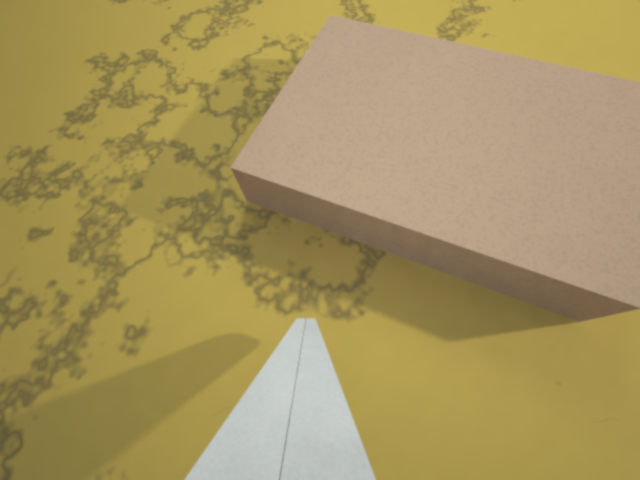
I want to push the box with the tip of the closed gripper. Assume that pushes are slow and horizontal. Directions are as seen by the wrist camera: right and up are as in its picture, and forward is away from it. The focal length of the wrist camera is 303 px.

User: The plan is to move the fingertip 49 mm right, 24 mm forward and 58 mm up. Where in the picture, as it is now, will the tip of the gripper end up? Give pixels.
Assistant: (407, 194)

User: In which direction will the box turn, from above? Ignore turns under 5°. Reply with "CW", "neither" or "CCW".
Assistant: neither

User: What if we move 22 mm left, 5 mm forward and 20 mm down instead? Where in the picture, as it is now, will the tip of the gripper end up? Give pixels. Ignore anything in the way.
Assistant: (257, 366)
